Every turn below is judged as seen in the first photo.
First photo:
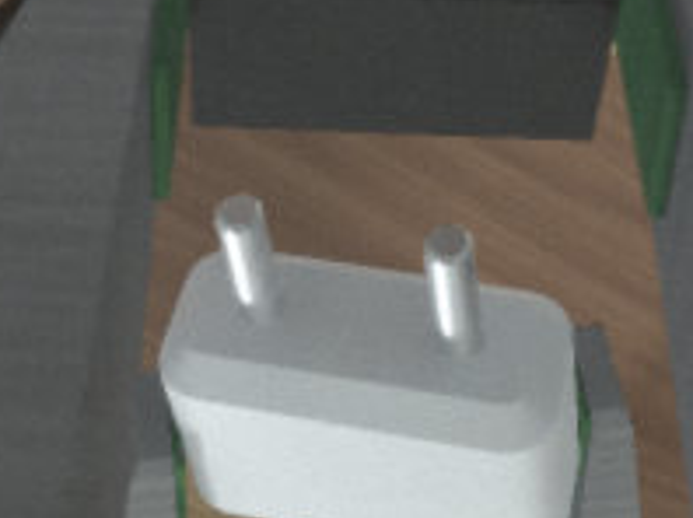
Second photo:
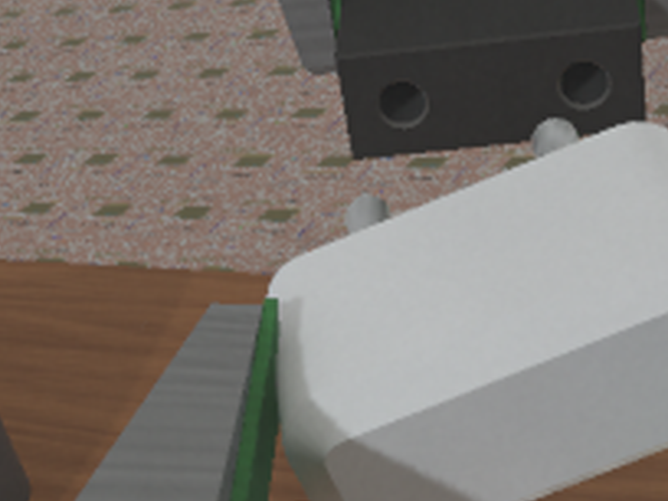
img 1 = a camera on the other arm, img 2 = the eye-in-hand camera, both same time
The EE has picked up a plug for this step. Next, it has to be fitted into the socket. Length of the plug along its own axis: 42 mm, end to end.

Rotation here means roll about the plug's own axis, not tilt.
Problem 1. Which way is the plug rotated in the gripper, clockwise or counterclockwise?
clockwise
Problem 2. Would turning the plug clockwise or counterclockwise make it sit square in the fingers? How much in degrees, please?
counterclockwise, 23°
